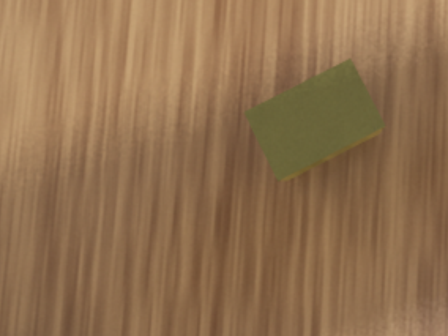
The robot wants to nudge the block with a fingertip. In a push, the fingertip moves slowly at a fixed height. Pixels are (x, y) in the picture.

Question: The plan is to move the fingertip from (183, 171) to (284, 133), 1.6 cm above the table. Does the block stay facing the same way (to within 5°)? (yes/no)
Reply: yes
